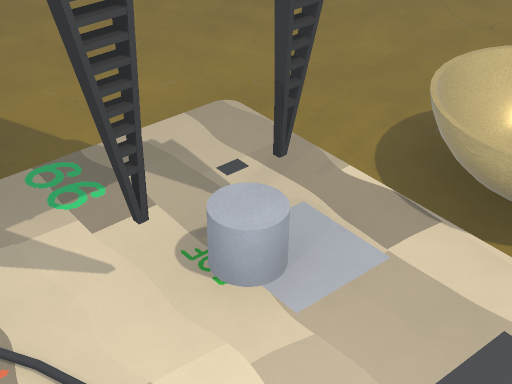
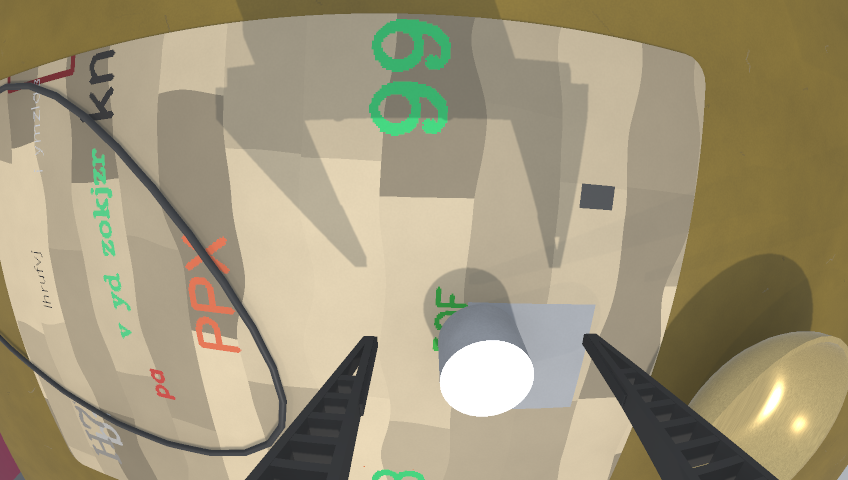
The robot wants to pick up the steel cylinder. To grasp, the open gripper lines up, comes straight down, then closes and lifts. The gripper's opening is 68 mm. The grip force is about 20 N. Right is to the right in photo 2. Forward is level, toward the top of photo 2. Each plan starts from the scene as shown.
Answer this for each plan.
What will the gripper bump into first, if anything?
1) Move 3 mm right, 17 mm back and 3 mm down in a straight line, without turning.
Nothing
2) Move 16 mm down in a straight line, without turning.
Nothing
